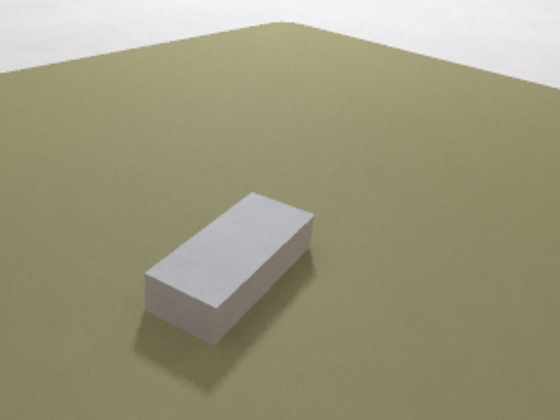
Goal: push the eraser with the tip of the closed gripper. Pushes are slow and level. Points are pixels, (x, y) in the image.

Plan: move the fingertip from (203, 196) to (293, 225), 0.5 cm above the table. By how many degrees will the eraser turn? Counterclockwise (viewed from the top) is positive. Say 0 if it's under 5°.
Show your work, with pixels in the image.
In the image, it goes mostly right.
The center of mass is at (235, 258).
The push's line passes above the center of mass.
Pushing right, above the center of mass, turns it clockwise.
Answer: -38
